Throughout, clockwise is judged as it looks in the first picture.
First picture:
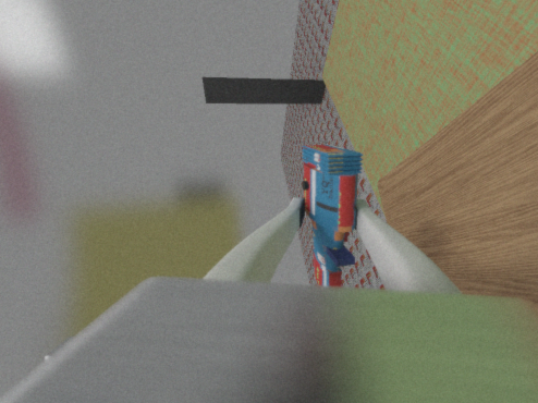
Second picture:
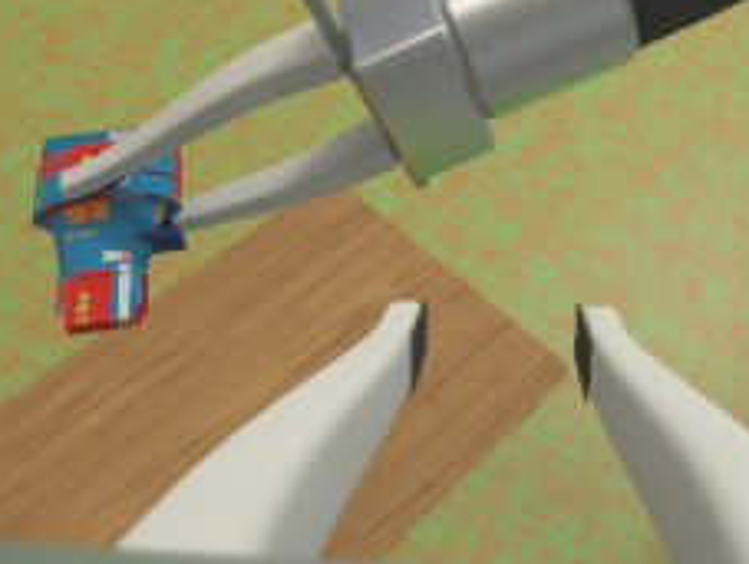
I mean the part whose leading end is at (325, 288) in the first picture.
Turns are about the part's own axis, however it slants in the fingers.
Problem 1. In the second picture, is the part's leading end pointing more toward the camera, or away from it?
toward
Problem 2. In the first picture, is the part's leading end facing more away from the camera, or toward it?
away
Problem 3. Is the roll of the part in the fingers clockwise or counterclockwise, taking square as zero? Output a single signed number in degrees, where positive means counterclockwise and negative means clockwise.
21
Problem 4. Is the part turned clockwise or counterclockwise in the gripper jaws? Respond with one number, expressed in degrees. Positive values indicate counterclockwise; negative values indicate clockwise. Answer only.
21
